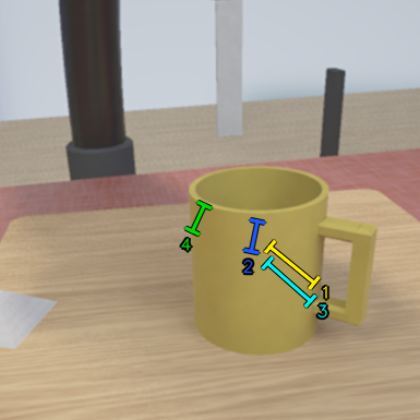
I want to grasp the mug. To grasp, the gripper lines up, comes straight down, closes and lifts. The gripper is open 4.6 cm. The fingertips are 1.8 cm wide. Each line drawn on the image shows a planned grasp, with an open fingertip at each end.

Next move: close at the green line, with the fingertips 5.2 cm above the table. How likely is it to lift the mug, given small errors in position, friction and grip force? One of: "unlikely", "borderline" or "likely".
unlikely
